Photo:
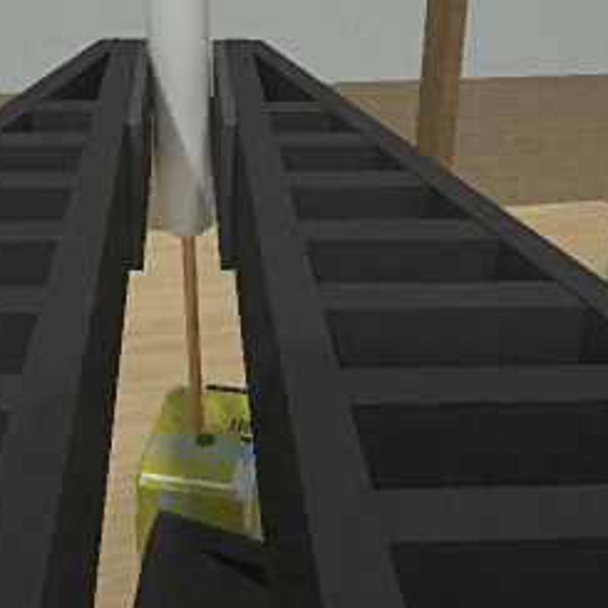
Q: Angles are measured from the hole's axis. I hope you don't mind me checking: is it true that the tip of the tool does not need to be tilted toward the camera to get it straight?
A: No

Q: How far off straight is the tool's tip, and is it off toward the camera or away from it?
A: 3.0°, away from the camera

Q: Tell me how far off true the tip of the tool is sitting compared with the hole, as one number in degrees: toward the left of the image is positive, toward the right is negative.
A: -1.6°

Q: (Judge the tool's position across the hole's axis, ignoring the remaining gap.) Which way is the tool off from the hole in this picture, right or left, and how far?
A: Left, 1.1 mm

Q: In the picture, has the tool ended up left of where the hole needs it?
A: Yes

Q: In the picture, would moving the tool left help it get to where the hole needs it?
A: No
